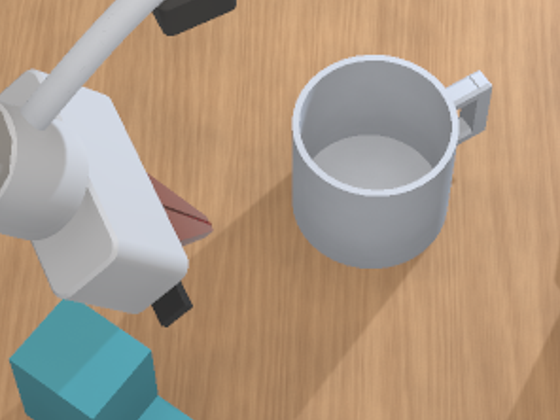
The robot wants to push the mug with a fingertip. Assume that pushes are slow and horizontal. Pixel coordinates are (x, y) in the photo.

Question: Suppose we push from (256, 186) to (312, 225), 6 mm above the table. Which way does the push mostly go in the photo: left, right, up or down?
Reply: right

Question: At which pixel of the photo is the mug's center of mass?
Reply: (381, 164)

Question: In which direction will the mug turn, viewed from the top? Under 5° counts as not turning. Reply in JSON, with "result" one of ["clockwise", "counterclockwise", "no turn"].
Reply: {"result": "counterclockwise"}
